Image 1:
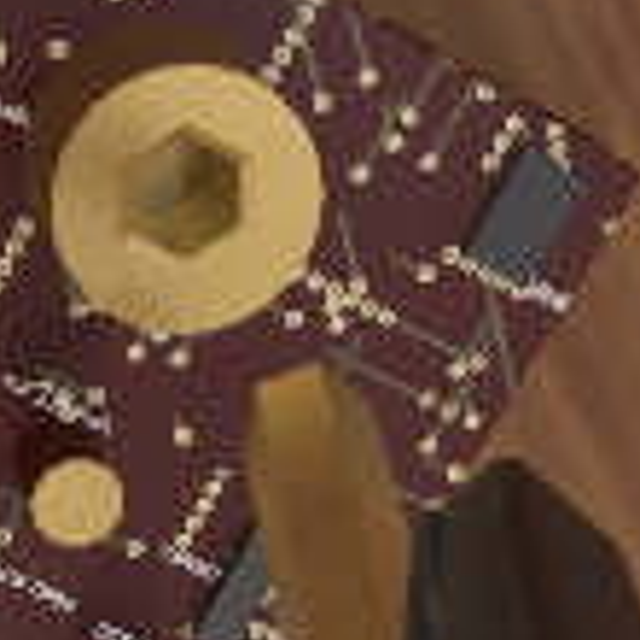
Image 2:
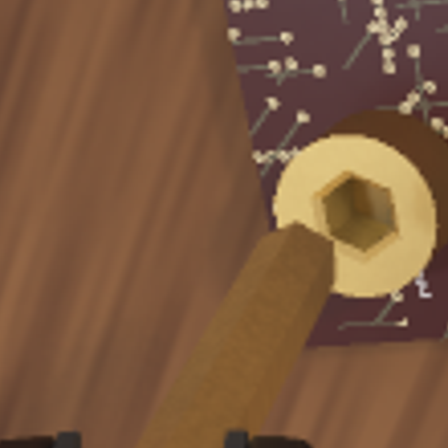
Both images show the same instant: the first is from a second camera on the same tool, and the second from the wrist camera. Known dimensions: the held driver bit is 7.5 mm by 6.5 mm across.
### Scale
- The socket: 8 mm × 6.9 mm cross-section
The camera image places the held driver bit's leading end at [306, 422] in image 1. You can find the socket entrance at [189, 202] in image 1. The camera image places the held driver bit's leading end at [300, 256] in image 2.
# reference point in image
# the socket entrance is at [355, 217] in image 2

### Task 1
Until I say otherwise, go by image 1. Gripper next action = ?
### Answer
Tilt the held driver bit's tail end 9 degrees to the right, pivoting on its tip. Twist it 10 degrees anticlockwise, as seen from its tail end. Shift the held driver bit 1 mm to the left and 5 mm toward the top of the picture. Then slide it straight in.
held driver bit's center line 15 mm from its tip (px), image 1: [334, 534]
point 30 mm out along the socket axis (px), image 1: [316, 384]
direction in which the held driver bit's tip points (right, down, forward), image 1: [-0.17, -0.48, 0.86]
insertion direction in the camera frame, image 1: [-0.33, -0.48, 0.82]
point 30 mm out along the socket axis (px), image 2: [239, 327]
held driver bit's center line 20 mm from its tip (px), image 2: [235, 373]
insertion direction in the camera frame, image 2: [0.23, -0.29, 0.93]
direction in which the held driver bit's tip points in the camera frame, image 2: [0.13, -0.42, 0.90]
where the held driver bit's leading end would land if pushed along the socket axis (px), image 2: [383, 178]
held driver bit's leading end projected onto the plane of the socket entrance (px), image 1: [211, 280]

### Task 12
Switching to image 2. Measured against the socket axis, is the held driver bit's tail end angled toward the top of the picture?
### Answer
no

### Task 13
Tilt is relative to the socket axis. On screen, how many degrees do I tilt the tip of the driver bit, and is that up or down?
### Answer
8°, down
